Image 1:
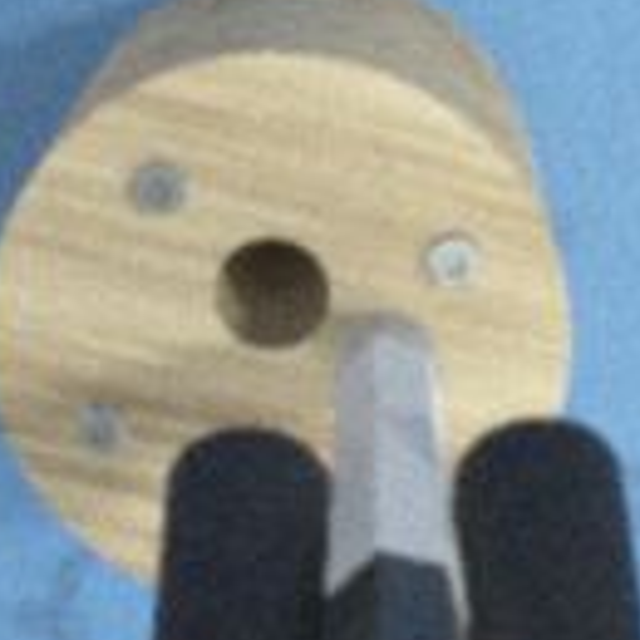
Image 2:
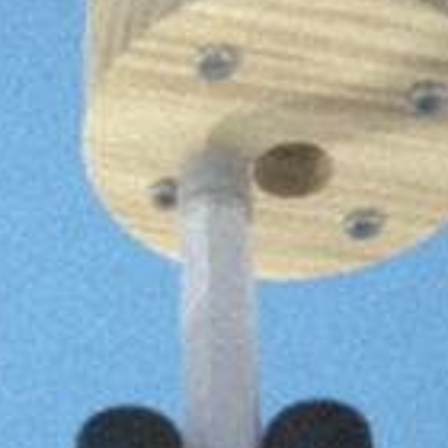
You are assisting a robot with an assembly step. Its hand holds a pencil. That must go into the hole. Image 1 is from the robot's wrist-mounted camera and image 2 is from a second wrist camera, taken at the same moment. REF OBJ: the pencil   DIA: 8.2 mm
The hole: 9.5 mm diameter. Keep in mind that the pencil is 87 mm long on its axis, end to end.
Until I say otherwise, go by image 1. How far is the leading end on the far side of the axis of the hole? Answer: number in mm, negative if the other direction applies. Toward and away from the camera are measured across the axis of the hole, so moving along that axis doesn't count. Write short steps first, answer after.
Image 1: leading end at (388, 355), hole at (271, 294)
Image 2: leading end at (213, 165), hole at (293, 171)
Let g be the gap along the axis, d the offset away from image 1's camera, and s the offset to the right in image 1
s ≈ 9.6 mm
In image 1 it looks 3.3 mm out along the axis: 0.28 g + 0.96 d - 0.09 s = 3.3
In image 2 it looks -1.5 mm out along the axis: 0.73 g - 0.68 d - 0.13 s = -1.5
Solving: g = 2.9 mm, d = 3.5 mm
Final answer: 3.5
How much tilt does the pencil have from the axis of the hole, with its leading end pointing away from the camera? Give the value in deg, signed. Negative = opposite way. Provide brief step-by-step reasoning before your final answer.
Leading end at (388, 355)
50 mm back along its center line: (395, 576)
If it were straight, that would be at (388, 607)
The difference has a component of 31.8 px nearer to the camera
At about 15.56 px/mm, that's 31.8 / 15.56 = 2.0 mm
Its tail end leans asin(2.0 / 50) = 2° that way, so its leading end points further from the camera
Final answer: 2
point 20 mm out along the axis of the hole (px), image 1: (259, 370)
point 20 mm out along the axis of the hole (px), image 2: (305, 306)
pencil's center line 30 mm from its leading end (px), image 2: (221, 388)
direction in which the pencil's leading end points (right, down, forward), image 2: [-0.01, -0.83, 0.56]
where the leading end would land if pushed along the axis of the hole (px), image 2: (212, 146)
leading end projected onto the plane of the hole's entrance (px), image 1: (388, 344)
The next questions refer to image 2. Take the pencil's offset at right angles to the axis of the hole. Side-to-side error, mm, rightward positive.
-9.0 mm
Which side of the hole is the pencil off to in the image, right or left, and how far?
Left, 9.0 mm
